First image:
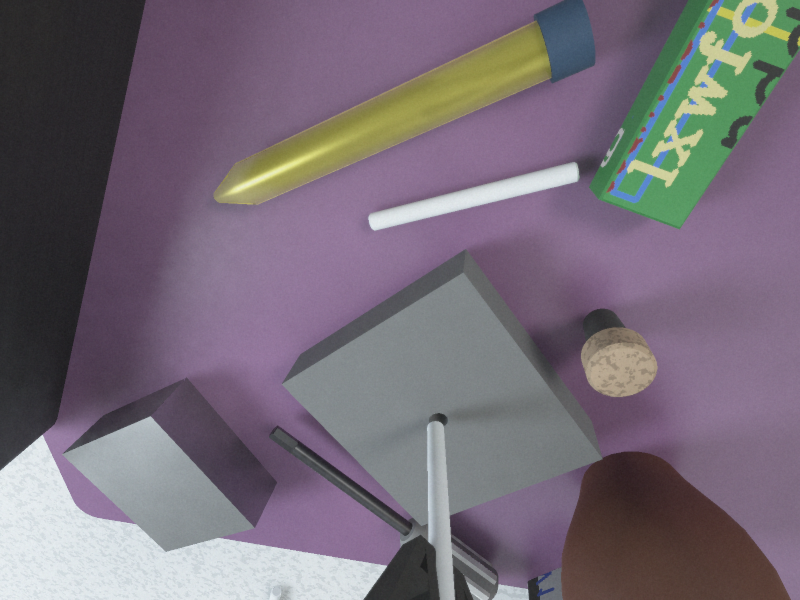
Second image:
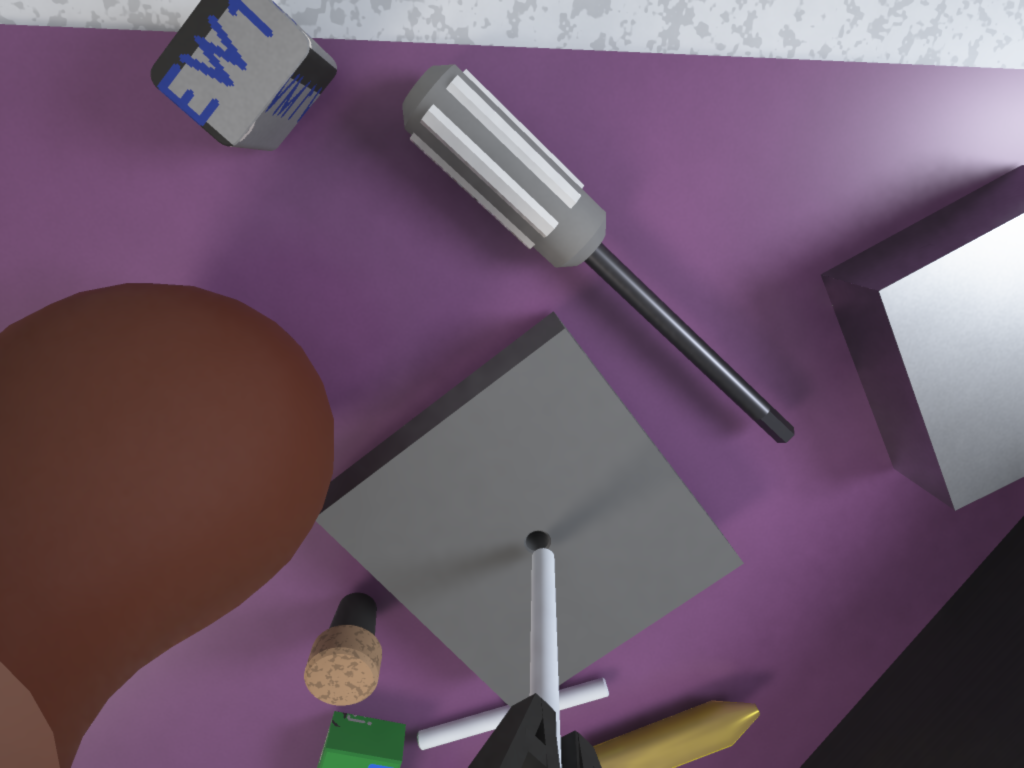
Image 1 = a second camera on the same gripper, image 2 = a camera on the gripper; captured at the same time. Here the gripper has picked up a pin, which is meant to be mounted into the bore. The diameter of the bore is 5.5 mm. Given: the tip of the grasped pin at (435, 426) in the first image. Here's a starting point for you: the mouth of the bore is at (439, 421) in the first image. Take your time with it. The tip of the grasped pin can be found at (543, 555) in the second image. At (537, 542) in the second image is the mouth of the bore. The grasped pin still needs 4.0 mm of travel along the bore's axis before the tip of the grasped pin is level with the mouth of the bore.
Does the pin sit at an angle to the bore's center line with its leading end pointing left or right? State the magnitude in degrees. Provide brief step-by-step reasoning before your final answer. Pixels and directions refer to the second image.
Leading end at (543, 555)
30 mm back along its center line: (544, 660)
If it were straight, that would be at (563, 650)
The difference has a component of 21.0 px left
At about 5.4 px/mm, that's 21.0 / 5.4 = 3.9 mm
Its back end leans asin(3.9 / 30) = 7° that way, so its leading end points right
=> right, 7 degrees
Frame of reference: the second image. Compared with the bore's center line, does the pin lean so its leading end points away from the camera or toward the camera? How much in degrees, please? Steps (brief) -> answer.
Leading end at (543, 555)
30 mm back along its center line: (544, 660)
If it were straight, that would be at (563, 650)
The difference has a component of 7.5 px away from the camera
At about 4.32 px/mm, that's 7.5 / 4.32 = 1.7 mm
Its back end leans asin(1.7 / 30) = 3° that way, so its leading end points toward the camera
=> toward, 3 degrees
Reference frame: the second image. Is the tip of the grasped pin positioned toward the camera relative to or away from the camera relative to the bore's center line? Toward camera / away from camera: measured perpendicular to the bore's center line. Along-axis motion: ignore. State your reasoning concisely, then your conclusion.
The second image: leading end at (543, 555), bore at (537, 542)
The first image: leading end at (435, 426), bore at (439, 421)
Let g be the gap along the axis, d the offset away from the second image's camera, and s the offset to the right in the second image
s ≈ 0.6 mm
In the second image it looks 3.3 mm out along the axis: 0.55 g + 0.83 d = 3.3
In the first image it looks 1.9 mm out along the axis: 0.67 g - 0.72 d + 0.19 s = 1.9
Solving: g = 4.1 mm, d = 1.3 mm
=> away
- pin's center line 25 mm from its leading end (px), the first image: (437, 489)
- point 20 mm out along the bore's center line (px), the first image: (432, 470)
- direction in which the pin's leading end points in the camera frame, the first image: [0.04, -0.40, 0.92]
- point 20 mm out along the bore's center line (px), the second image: (548, 596)
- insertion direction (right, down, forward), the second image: [-0.08, -0.32, 0.94]
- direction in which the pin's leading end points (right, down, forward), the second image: [0.04, -0.40, 0.92]
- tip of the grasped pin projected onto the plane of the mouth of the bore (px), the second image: (540, 545)
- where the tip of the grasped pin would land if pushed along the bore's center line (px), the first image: (436, 418)
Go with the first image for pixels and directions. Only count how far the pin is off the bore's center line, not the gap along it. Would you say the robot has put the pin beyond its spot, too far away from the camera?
No
